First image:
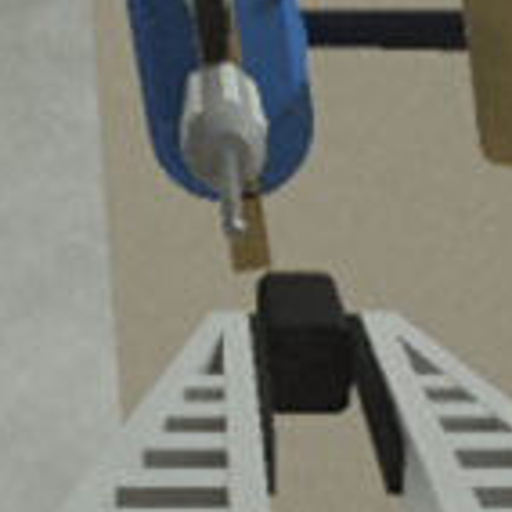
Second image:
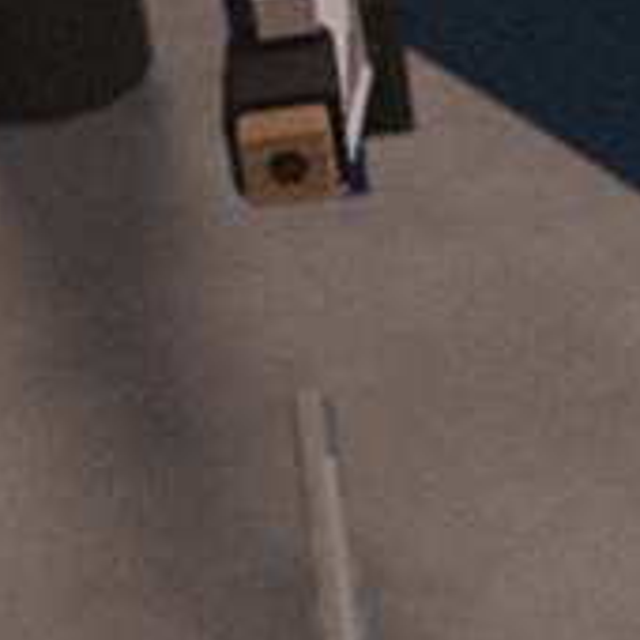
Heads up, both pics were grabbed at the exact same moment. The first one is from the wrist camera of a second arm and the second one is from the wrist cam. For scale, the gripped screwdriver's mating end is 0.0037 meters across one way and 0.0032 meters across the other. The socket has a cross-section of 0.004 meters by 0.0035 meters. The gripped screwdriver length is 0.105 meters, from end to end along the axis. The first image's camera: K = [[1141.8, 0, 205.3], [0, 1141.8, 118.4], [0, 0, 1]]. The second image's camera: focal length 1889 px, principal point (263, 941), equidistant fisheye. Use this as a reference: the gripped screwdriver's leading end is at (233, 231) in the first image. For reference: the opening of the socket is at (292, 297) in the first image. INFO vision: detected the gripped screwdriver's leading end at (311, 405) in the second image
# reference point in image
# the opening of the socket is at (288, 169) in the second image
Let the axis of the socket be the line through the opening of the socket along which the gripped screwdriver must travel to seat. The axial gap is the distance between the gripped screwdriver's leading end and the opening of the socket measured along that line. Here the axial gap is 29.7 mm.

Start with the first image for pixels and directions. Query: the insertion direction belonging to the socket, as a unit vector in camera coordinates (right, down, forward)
[0.00, 0.20, -0.98]

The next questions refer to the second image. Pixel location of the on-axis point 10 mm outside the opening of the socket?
(290, 217)

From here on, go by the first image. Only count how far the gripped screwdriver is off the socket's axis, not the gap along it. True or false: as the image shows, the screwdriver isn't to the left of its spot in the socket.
False

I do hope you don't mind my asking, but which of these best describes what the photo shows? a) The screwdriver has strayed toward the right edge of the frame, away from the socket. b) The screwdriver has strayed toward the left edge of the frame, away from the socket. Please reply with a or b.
b

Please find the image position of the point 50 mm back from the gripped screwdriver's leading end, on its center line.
(224, 150)

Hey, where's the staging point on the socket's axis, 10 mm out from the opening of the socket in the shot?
(287, 273)

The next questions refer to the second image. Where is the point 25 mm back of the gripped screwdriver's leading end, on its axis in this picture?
(334, 596)

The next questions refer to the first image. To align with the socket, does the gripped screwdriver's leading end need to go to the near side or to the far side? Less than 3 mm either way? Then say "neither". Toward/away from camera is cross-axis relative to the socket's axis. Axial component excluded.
neither

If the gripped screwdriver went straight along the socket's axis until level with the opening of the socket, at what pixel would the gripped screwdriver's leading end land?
(238, 296)

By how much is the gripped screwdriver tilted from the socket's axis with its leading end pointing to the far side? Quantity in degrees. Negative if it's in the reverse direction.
2

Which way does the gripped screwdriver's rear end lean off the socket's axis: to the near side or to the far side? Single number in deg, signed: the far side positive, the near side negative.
-2

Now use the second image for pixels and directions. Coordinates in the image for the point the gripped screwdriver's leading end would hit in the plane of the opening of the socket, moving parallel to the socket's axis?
(302, 239)
